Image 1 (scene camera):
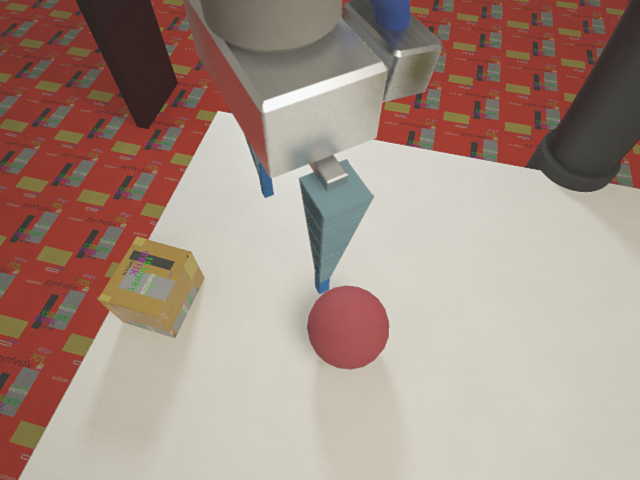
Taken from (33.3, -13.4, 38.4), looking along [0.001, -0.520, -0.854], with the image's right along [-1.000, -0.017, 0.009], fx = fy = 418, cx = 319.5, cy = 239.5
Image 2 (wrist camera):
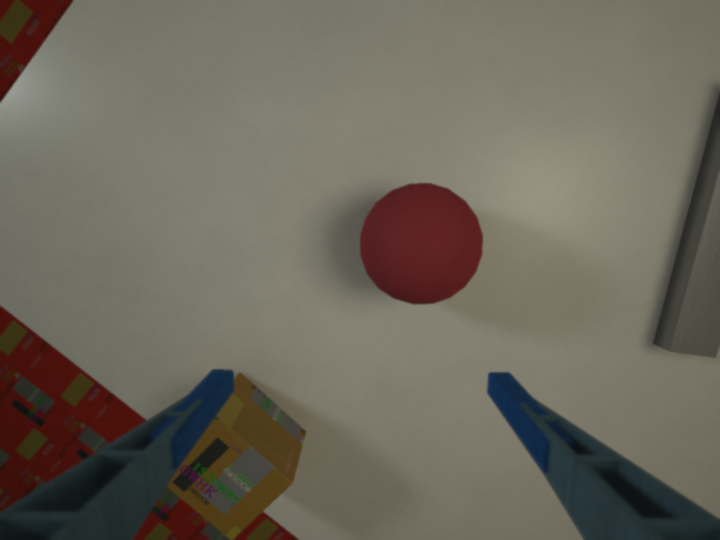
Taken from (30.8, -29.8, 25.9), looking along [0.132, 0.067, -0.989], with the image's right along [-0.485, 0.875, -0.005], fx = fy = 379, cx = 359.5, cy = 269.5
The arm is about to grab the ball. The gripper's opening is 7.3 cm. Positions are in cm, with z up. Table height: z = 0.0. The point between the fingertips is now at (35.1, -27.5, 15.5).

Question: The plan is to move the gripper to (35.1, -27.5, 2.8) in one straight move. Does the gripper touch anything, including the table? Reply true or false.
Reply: true

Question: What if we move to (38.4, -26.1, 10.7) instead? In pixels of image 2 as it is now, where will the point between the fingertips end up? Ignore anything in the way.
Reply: (351, 412)

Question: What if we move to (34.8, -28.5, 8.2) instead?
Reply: (345, 299)

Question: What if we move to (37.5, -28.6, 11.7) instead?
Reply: (306, 376)

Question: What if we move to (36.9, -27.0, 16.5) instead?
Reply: (342, 459)
